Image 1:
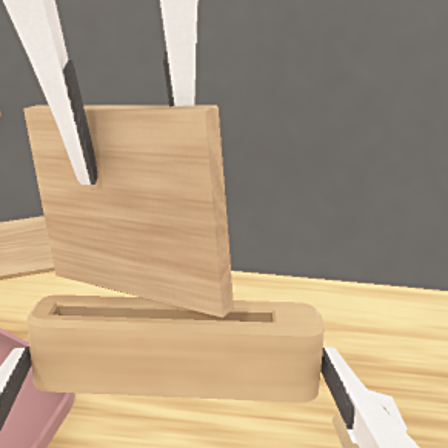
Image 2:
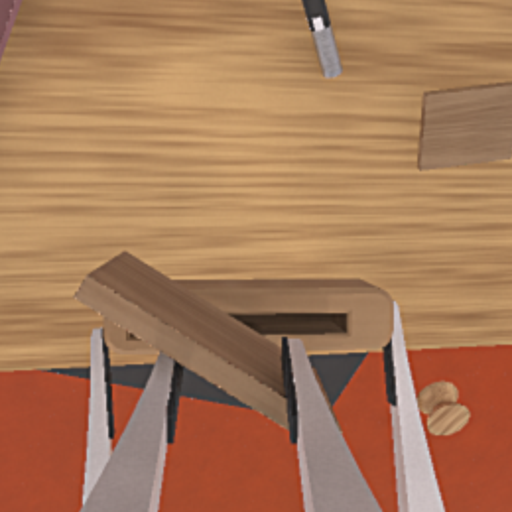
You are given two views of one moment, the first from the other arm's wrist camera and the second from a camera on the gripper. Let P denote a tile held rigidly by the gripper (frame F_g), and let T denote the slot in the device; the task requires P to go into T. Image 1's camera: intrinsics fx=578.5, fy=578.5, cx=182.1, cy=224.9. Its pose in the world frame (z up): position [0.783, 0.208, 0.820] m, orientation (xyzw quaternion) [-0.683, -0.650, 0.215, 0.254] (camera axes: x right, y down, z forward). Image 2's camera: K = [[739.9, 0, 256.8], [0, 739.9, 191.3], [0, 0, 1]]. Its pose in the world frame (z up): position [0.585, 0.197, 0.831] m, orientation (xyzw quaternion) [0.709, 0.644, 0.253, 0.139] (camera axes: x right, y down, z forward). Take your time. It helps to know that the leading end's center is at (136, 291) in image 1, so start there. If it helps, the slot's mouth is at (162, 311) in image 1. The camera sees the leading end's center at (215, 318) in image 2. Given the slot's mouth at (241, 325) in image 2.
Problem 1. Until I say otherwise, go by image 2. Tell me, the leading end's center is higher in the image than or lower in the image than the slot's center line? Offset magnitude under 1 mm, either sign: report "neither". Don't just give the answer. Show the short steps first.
Leading end at (215, 318), slot at (241, 325)
Gap along the axis ≈ 4.2 mm
Pushed straight in, it lands at (214, 315)
Its miss has a component of 10.9 px up in the image
Scale that way ≈ 4.05 px/mm
Offset = 10.9 / 4.05 = 2.7 mm
Final answer: higher
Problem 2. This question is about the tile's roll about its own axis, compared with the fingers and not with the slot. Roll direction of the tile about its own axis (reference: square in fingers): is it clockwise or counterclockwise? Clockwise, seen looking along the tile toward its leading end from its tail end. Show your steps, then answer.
Across its leading end, its midline runs from (119, 258) to (309, 376)
Square in the fingers, that would run from (102, 317) to (327, 318)
So it's rolled about 32° clockwise
Final answer: clockwise
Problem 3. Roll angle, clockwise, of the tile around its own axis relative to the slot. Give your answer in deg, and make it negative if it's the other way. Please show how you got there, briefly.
Across its leading end, its midline runs from (119, 258) to (309, 376)
Matched to the slot, that would run from (102, 317) to (327, 318)
So it's rolled about 32° clockwise
Final answer: 32
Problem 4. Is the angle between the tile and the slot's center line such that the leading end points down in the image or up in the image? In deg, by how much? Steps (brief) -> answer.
Leading end at (215, 318)
30 mm back along its center line: (211, 346)
If it were straight, that would be at (226, 345)
The difference has a component of 0.7 px down in the image
At about 5.0 px/mm, that's 0.7 / 5.0 = 0.1 mm
Its tail end leans asin(0.1 / 30) = 0° that way
Final answer: 0 deg
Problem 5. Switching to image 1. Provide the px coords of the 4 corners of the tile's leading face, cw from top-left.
(55, 276), (68, 269), (234, 308), (222, 318)
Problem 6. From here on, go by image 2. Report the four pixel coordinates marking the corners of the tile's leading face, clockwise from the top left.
(125, 250), (315, 368), (304, 385), (114, 267)
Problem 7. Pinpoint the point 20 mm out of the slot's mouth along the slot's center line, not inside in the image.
(250, 342)
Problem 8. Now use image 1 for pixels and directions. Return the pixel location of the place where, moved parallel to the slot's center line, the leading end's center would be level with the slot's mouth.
(137, 306)
